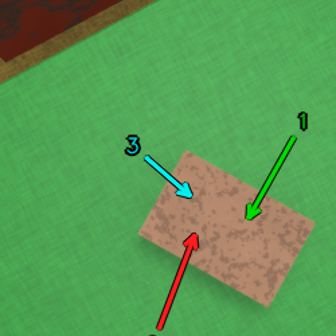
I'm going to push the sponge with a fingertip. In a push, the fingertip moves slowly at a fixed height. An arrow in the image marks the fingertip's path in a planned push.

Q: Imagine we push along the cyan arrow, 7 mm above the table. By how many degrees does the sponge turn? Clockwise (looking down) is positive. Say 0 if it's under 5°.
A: 0
